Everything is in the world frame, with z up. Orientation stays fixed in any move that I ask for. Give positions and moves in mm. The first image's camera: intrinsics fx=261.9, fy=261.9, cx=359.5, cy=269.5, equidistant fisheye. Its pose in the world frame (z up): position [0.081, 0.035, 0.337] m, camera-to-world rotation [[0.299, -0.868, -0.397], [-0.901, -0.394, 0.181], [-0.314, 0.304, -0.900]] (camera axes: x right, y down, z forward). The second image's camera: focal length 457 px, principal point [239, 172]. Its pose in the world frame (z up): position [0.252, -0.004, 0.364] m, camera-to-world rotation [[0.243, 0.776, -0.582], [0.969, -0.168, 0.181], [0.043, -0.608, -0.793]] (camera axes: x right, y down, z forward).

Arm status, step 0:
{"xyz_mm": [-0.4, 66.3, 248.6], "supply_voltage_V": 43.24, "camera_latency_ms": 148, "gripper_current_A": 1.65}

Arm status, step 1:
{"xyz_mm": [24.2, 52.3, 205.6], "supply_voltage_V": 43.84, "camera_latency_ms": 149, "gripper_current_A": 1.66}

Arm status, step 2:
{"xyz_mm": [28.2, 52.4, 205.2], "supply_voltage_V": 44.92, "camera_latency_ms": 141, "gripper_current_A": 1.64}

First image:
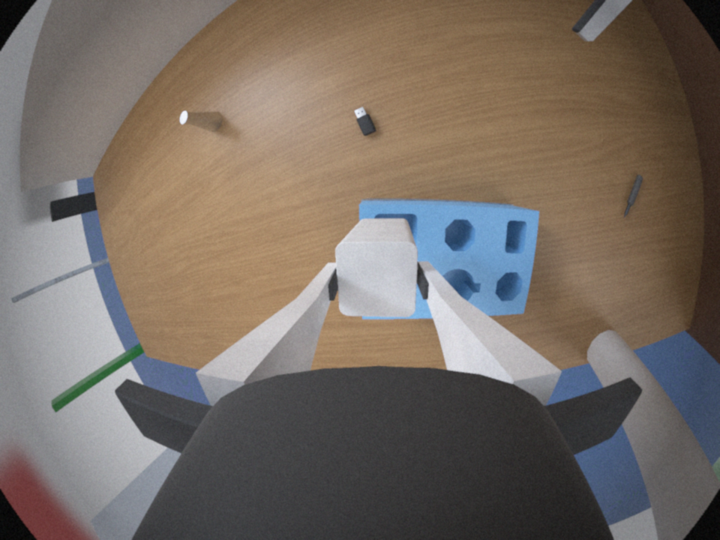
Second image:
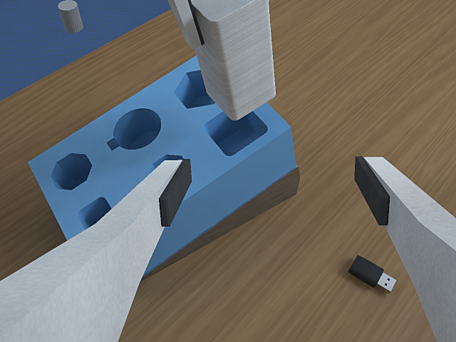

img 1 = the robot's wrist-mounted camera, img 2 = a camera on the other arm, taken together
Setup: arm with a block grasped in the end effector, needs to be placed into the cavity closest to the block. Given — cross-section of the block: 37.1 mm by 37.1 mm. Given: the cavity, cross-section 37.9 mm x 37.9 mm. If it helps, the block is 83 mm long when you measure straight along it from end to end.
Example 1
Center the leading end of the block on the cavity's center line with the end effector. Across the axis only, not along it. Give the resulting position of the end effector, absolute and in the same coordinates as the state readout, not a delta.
[32.0, 41.9, 202.3]

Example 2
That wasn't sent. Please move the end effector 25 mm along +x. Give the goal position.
[53.2, 52.4, 205.2]
